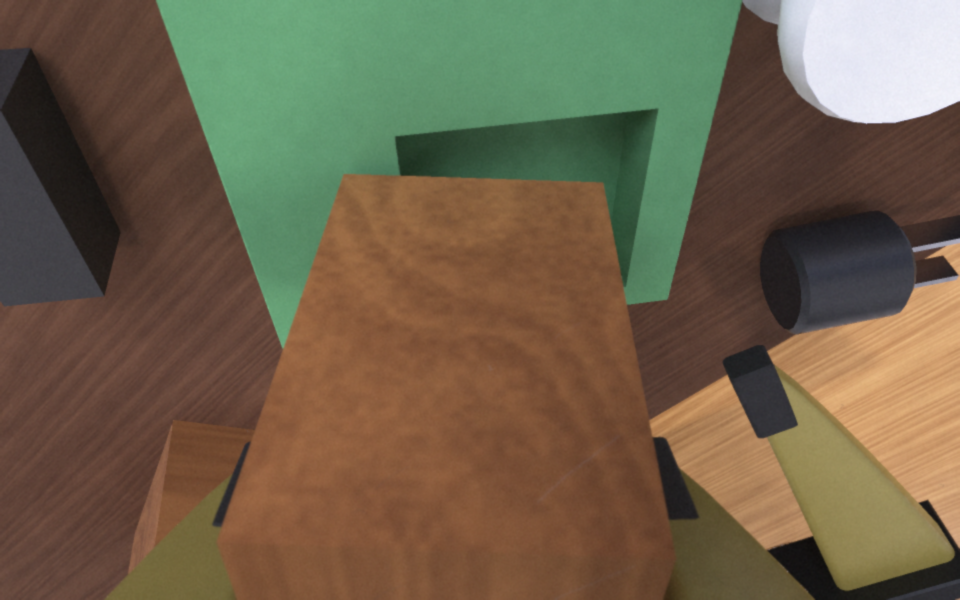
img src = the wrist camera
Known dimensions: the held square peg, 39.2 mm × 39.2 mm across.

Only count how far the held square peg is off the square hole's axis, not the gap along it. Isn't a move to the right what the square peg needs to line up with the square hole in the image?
Yes

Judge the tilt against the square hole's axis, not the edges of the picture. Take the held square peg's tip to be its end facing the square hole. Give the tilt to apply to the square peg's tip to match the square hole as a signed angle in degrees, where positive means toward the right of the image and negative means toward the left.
-8°

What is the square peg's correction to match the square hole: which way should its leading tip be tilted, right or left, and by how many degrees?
Left, 8 degrees

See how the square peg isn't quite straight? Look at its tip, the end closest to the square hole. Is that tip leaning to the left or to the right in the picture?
Right

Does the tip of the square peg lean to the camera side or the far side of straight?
It leans to the far side, by 11°.

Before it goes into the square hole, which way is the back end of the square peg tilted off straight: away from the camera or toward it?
The back end is tilted 11° toward the camera.

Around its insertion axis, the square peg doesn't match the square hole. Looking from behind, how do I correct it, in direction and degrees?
Counter-clockwise by 3°

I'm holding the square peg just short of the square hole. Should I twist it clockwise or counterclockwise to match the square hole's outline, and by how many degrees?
Counterclockwise, 3 degrees.

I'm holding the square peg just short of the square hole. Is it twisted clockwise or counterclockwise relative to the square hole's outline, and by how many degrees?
Clockwise, 3 degrees.

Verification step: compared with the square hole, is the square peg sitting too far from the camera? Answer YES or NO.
YES

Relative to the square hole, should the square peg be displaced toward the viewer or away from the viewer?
Toward the viewer
